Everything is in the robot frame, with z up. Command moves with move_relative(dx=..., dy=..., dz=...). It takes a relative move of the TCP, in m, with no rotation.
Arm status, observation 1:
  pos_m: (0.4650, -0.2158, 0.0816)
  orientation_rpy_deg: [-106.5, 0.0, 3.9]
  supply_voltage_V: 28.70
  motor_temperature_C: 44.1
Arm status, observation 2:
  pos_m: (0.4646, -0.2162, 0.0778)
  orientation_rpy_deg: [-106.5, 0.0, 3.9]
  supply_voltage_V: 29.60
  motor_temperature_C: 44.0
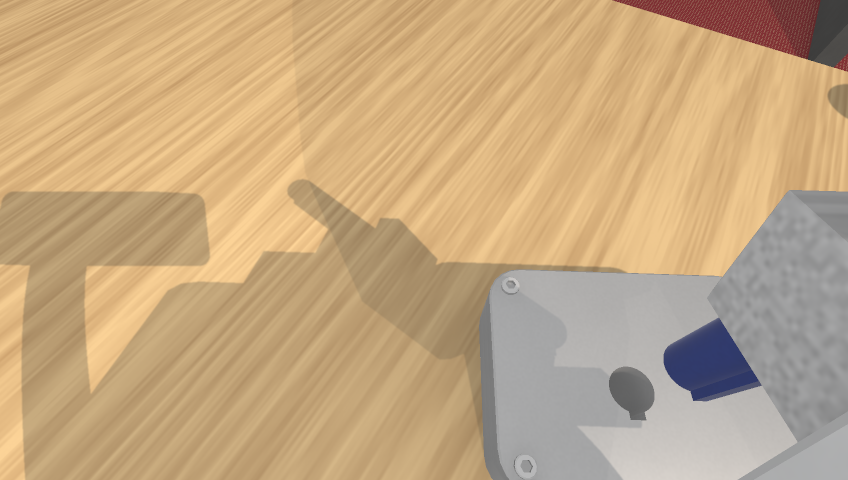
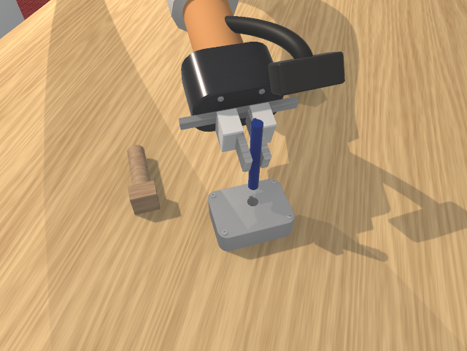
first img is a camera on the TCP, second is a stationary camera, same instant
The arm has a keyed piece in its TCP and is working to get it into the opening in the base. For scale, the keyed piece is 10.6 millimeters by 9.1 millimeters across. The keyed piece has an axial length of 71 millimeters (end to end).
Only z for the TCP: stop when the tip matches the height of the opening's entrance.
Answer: move_relative(dx=0.0000, dy=0.0000, dz=-0.0225)
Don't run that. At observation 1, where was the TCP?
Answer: (0.4650, -0.2158, 0.0816)
